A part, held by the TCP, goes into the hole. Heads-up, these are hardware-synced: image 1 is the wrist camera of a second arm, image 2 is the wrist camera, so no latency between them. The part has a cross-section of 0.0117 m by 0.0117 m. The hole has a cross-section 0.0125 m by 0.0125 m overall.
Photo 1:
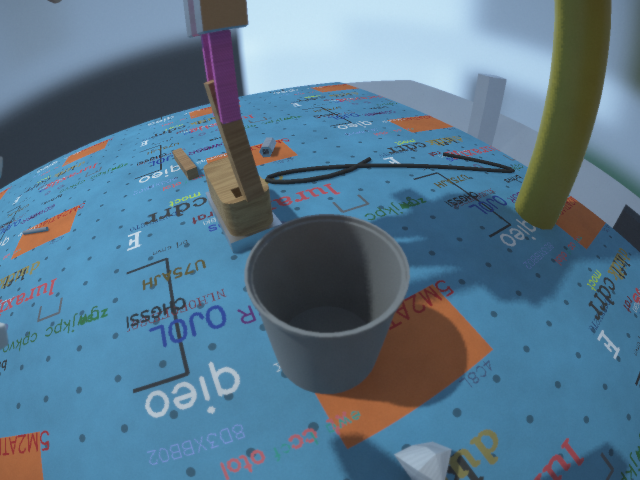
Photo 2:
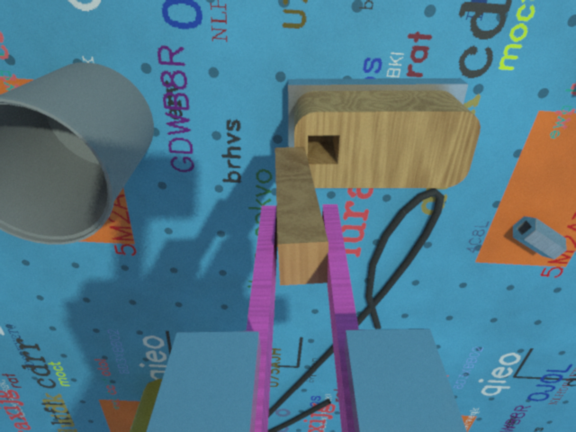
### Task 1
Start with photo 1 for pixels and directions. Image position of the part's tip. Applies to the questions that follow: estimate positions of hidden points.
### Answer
x=253, y=194
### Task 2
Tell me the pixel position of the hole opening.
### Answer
x=241, y=190
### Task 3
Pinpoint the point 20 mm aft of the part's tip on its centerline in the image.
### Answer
x=243, y=167
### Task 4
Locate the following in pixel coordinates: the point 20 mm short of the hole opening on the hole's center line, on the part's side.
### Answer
x=236, y=163
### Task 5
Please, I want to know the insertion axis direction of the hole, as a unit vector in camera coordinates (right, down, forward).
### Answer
[0.03, 0.74, 0.68]
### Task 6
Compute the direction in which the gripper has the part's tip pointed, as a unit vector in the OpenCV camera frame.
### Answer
[0.16, 0.72, 0.68]
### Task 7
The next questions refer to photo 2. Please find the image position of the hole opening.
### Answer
x=323, y=150
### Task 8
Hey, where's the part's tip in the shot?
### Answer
x=290, y=161
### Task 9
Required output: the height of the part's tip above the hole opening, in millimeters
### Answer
3
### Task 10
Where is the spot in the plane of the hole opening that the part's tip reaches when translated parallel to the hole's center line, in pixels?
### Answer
x=290, y=158
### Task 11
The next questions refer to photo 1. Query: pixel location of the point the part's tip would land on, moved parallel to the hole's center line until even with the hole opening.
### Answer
x=253, y=198
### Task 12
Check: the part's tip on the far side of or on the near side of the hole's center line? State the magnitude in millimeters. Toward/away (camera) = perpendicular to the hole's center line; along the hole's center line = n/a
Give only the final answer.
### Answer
12 mm to the near side
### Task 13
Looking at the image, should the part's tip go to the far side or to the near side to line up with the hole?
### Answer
Far side
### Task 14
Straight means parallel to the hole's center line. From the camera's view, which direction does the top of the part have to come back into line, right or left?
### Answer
Right
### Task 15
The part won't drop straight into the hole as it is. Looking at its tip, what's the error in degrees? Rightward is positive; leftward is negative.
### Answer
+8°
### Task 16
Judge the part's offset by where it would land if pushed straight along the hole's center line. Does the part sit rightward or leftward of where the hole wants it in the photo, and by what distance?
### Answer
Rightward, 7 mm
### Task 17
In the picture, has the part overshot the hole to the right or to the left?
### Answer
It has overshot to the right.
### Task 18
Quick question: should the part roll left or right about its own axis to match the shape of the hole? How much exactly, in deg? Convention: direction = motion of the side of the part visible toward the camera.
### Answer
2° left
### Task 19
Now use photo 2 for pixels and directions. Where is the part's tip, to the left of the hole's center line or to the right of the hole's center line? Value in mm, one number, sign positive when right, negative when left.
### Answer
-14
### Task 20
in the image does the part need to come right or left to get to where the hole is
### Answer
right
